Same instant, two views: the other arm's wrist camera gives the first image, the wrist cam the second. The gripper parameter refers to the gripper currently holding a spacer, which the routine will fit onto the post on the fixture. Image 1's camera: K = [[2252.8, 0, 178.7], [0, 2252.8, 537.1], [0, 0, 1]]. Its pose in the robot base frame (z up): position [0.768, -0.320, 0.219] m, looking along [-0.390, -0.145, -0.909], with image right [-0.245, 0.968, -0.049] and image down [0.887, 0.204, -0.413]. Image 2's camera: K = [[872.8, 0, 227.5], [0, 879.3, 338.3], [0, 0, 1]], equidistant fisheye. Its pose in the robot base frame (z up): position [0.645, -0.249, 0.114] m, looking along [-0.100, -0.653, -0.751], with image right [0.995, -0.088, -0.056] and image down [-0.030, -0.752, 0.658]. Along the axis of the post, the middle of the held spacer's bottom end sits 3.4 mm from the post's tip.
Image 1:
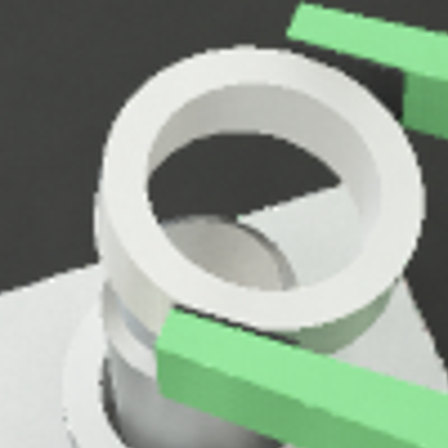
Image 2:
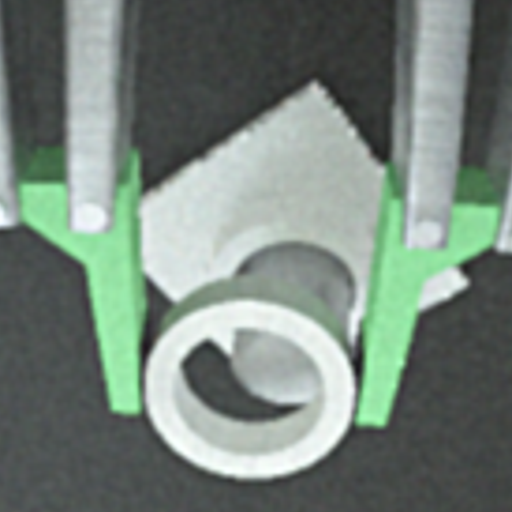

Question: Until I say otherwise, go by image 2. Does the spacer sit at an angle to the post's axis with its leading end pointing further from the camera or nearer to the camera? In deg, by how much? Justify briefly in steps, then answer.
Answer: Leading end at (252, 363)
10 mm back along its center line: (249, 395)
If it were straight, that would be at (250, 403)
The difference has a component of 7.5 px nearer to the camera
At about 4.12 px/mm, that's 7.5 / 4.12 = 1.8 mm
Its back end leans asin(1.8 / 10) = 10° that way, so its leading end points further from the camera
Final answer: Further, 10°

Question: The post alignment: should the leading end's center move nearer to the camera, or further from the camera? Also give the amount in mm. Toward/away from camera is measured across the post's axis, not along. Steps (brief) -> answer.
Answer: Image 2: leading end at (252, 363), post at (292, 367)
Image 1: leading end at (249, 230), post at (199, 290)
Let g be the gap along the axis, d the offset away from image 2's camera, and s the offset to the right in image 2
s ≈ -7.4 mm
In image 2 it looks -0.7 mm out along the axis: 0.68 g + 0.73 d + 0.02 s = -0.7
In image 1 it looks 6.4 mm across the axis (right is positive): -0.93 d - 0.38 s = 6.4
Solving: g = 3.3 mm, d = -3.9 mm
Final answer: Further, 3.9 mm
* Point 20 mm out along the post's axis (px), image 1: (191, 195)
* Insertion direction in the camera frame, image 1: [0.05, 0.41, 0.91]
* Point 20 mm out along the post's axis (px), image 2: (292, 448)
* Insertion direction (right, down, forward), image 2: [0.06, -0.66, 0.75]
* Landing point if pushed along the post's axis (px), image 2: (253, 351)
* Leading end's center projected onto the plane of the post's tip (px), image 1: (250, 246)

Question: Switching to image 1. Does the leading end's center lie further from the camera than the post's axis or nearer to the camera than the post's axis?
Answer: Further

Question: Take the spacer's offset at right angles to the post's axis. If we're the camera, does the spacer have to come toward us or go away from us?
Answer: toward us
